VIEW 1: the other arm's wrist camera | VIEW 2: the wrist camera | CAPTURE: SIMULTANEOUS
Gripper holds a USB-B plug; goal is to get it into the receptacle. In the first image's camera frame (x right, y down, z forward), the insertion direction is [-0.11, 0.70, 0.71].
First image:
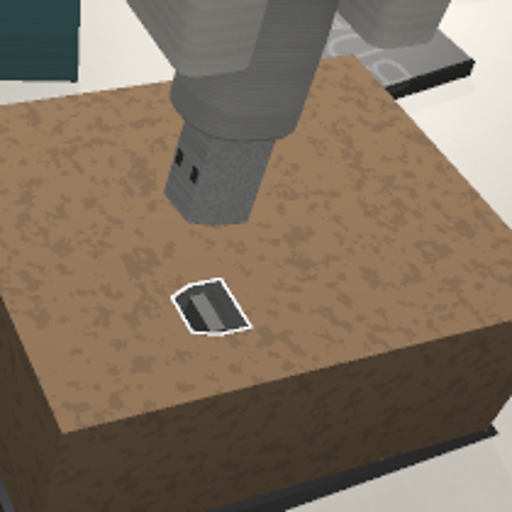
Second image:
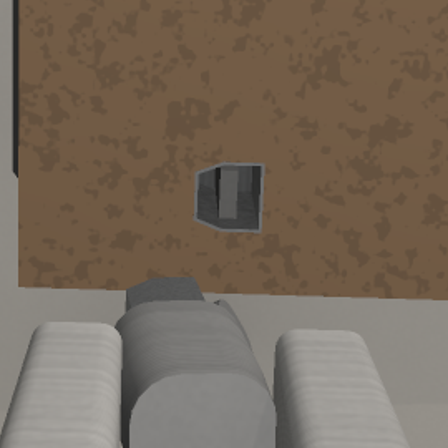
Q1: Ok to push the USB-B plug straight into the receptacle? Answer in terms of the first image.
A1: No. Tilt the USB-B plug's back end 11 degrees toward the camera, pivoting on its tip. Move the USB-B plug 4.6 mm right and 7.9 mm away from the camera. Then slide it straight in.
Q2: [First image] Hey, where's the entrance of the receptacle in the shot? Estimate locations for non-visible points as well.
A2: [208, 308]
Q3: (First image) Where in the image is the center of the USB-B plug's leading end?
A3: [201, 206]
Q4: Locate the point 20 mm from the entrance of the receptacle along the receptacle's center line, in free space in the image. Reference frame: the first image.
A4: [245, 201]
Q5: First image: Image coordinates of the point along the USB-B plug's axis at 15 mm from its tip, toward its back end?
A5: [238, 90]
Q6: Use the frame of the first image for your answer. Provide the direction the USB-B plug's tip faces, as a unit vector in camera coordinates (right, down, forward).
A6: [-0.17, 0.80, 0.57]
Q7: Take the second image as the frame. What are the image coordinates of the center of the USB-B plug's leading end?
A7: [159, 313]
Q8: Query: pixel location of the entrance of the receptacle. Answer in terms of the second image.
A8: [228, 197]
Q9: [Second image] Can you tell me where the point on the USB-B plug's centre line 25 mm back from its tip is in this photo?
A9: [195, 416]
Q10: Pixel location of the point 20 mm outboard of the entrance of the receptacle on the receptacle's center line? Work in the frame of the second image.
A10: [238, 270]
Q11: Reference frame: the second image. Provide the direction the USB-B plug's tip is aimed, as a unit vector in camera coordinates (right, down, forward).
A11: [-0.10, -0.07, 0.99]
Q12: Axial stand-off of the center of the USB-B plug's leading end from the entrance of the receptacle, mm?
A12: 24.1 mm
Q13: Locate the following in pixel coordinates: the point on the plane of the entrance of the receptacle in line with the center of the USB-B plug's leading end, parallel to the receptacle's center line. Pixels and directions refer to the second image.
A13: [159, 218]
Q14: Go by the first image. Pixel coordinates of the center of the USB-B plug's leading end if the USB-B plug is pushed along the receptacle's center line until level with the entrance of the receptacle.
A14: [161, 339]
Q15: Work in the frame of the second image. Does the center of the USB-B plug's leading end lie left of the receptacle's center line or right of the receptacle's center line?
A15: left
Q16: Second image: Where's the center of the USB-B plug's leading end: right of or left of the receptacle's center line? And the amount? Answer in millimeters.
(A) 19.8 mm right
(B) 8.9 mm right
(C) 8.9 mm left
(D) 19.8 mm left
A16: C
